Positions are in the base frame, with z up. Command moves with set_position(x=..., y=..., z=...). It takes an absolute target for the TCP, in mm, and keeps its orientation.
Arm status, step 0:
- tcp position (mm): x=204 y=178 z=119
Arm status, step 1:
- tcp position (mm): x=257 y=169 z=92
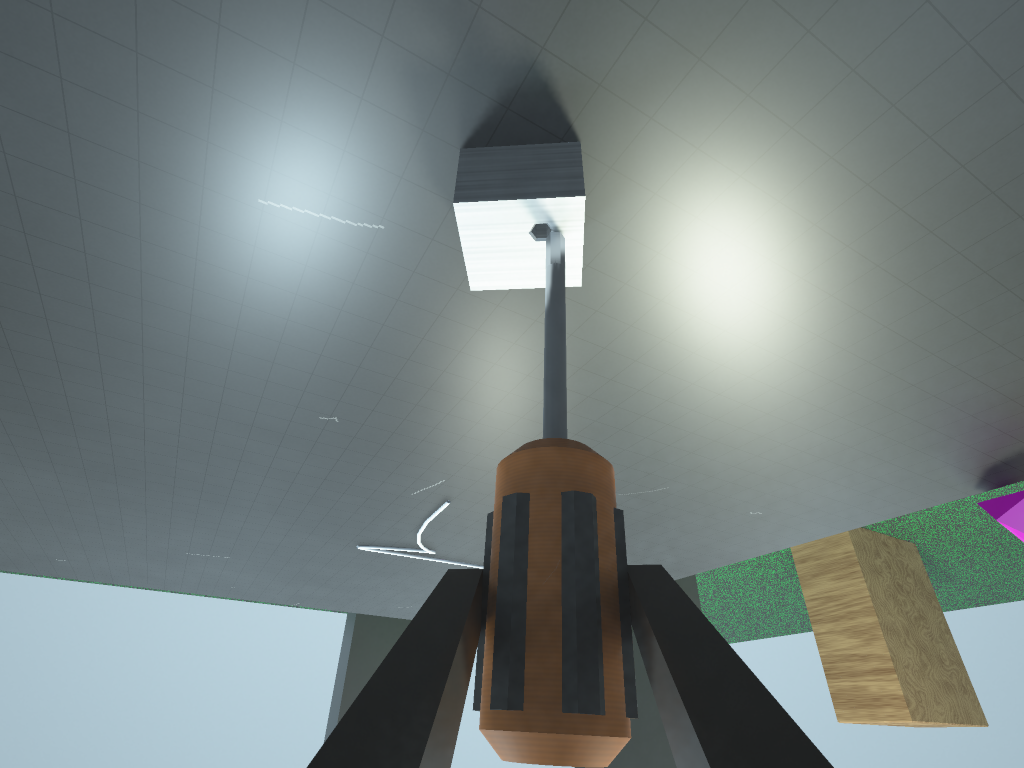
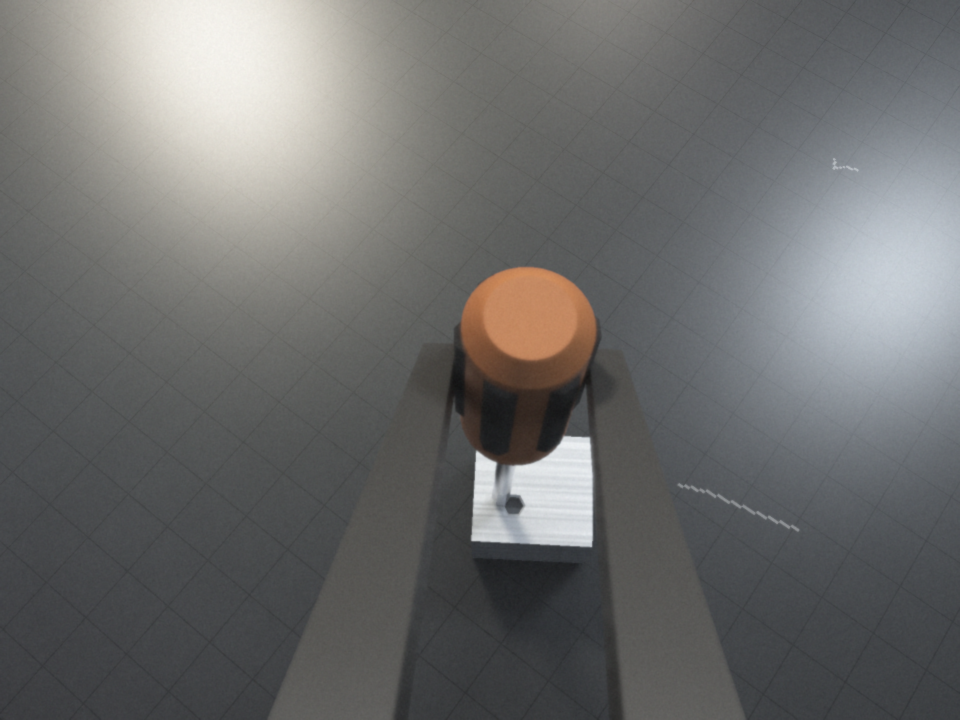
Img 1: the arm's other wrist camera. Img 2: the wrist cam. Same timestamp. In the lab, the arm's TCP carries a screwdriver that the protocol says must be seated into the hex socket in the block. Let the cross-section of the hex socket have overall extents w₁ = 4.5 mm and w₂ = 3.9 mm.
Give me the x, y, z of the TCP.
x=257 y=169 z=92

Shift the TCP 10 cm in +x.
set_position(x=357, y=169, z=92)
